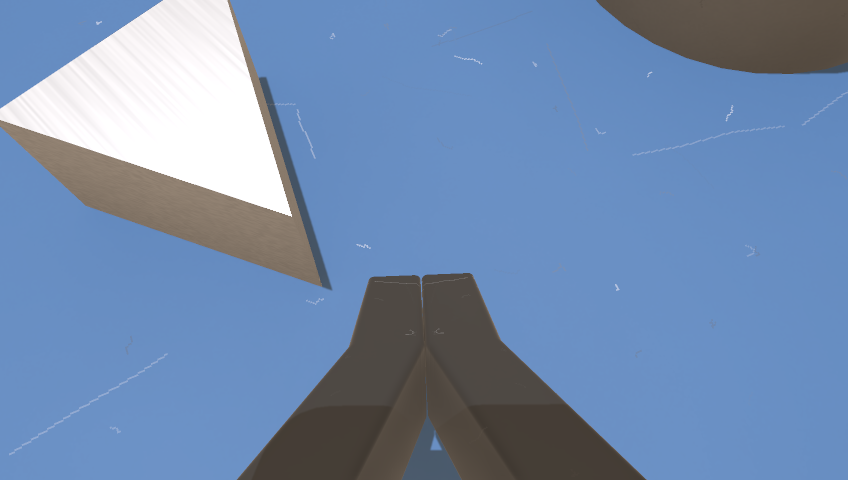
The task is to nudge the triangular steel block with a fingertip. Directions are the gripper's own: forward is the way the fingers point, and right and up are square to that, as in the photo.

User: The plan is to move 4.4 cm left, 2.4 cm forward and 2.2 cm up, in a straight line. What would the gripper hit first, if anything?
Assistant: The triangular steel block
